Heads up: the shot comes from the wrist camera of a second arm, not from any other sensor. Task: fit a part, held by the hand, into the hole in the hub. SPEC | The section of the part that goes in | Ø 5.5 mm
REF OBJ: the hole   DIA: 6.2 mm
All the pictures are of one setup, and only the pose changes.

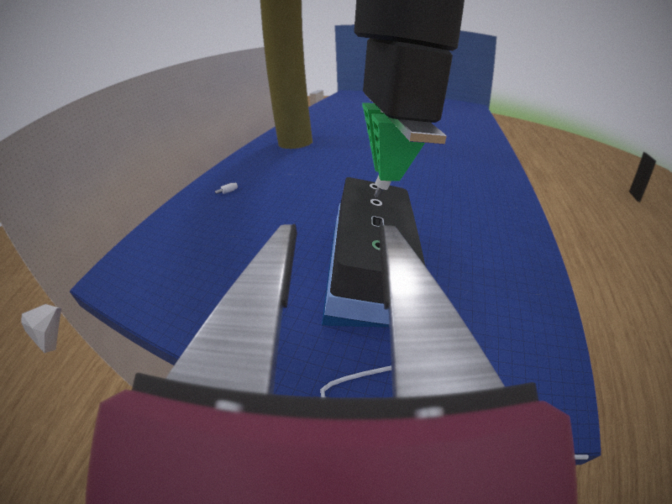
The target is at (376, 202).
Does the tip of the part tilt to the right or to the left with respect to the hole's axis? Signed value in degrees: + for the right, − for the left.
-8
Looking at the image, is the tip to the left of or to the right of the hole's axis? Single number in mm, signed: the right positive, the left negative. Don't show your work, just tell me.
-1.2
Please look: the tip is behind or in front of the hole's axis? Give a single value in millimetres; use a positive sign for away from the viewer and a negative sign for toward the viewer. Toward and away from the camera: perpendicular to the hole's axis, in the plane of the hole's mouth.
-1.4
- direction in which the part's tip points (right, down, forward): [-0.31, 0.73, 0.61]
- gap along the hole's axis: 6.1 mm

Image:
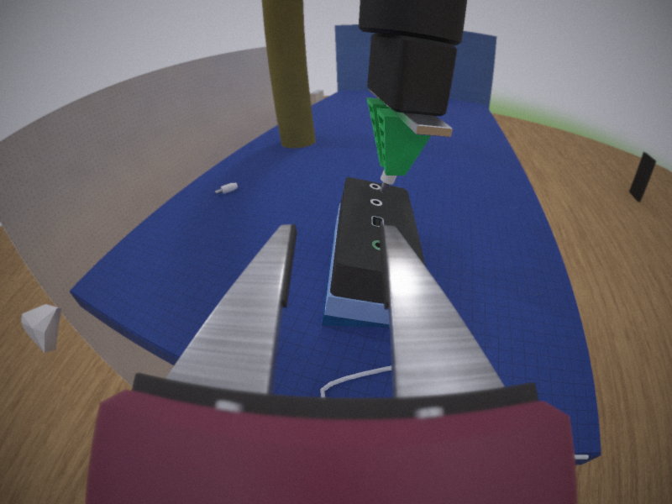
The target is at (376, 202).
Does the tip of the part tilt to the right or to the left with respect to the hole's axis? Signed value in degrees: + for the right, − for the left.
-7
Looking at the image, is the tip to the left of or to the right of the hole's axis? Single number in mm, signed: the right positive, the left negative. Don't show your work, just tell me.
2.3
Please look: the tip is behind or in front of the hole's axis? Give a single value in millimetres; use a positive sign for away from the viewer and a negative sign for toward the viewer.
1.2
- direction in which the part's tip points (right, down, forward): [-0.29, 0.74, 0.61]
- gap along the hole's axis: 10.7 mm

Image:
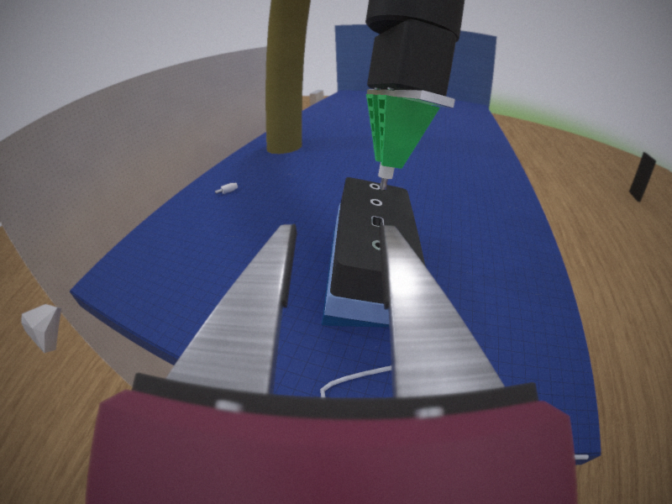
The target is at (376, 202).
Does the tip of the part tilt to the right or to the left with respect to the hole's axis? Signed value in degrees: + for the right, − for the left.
4
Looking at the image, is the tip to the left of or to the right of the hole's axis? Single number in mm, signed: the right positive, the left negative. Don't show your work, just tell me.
2.1
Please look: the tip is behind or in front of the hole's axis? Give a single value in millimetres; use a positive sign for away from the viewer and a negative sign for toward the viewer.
-6.1
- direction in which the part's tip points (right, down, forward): [-0.14, 0.87, 0.48]
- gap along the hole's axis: 16.4 mm

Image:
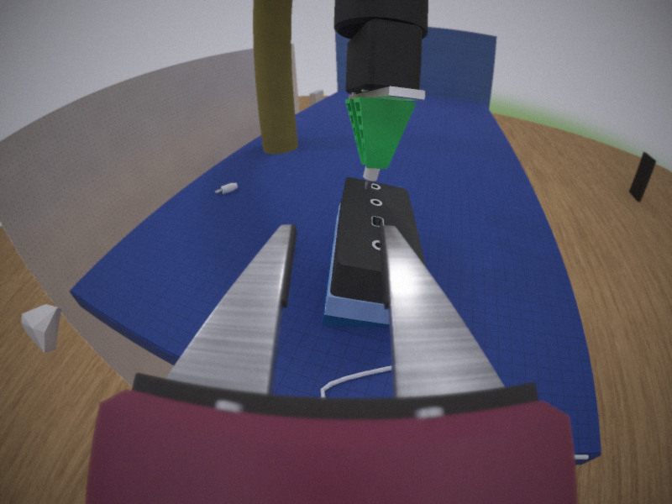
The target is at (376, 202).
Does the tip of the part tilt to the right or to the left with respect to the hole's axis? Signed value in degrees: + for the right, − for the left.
0
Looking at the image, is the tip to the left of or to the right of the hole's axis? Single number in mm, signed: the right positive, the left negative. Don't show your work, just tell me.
-10.4
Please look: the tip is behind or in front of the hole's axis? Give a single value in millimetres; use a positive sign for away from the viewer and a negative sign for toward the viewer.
-3.2
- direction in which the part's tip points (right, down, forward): [-0.17, 0.75, 0.64]
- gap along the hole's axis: 11.6 mm

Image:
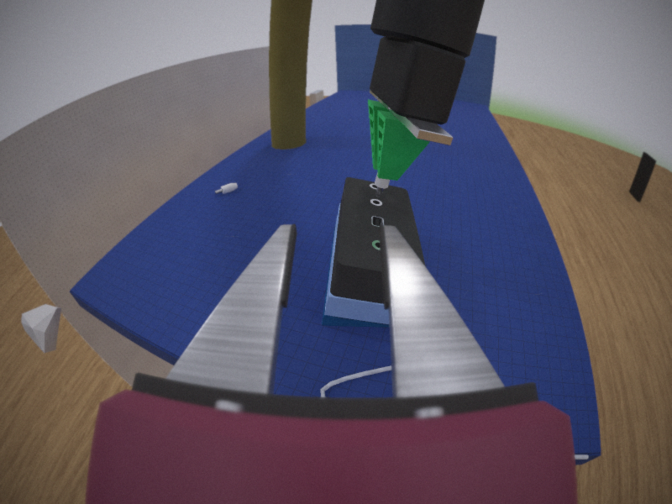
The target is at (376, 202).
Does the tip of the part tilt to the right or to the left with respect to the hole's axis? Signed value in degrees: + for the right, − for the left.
0
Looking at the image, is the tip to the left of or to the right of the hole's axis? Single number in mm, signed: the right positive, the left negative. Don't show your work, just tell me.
0.0
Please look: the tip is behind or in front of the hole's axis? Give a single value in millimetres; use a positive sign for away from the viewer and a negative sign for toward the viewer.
0.0
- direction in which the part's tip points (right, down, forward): [-0.17, 0.75, 0.64]
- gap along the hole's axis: 6.3 mm

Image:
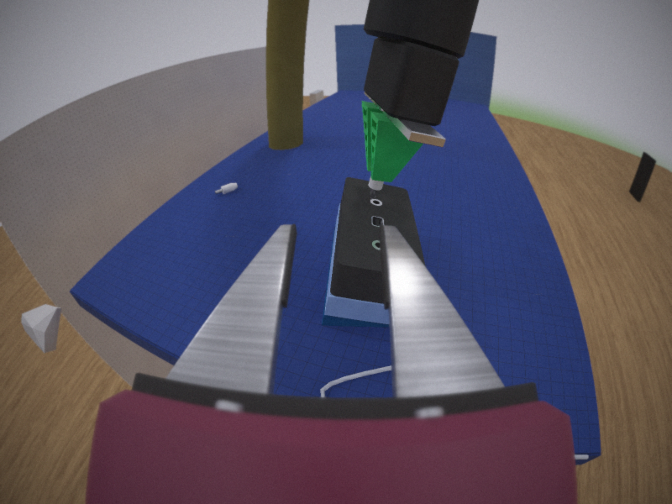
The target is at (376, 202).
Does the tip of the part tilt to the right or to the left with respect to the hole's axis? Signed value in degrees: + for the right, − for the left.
-1
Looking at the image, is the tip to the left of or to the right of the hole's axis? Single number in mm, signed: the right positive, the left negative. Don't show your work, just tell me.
-4.7
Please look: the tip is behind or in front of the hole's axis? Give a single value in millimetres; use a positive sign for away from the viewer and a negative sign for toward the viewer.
-1.9
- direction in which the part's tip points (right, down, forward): [-0.17, 0.72, 0.67]
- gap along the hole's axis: 4.6 mm
